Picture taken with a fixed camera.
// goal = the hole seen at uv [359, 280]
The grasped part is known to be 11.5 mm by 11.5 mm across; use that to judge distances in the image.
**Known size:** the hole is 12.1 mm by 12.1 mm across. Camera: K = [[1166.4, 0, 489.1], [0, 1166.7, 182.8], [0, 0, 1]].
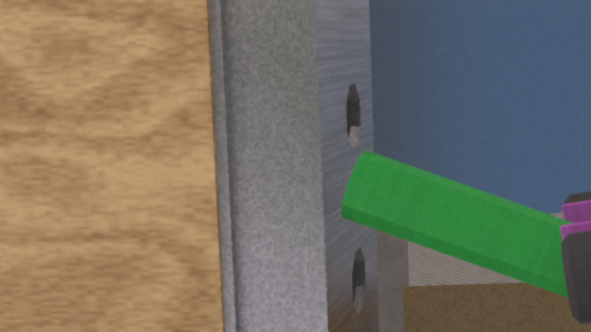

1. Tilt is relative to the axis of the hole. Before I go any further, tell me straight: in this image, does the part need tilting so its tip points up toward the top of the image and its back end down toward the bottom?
No
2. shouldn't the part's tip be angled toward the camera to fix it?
no
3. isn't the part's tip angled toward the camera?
yes
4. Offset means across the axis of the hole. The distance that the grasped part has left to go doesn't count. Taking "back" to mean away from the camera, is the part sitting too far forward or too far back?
too far forward
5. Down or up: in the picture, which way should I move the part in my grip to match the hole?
down
